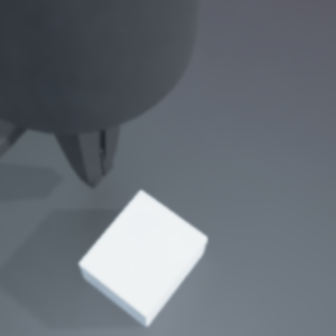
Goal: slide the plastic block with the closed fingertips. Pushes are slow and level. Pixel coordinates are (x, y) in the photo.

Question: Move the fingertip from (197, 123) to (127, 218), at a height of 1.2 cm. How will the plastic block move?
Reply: It slides, and turns counterclockwise by about 25° (seen from above).
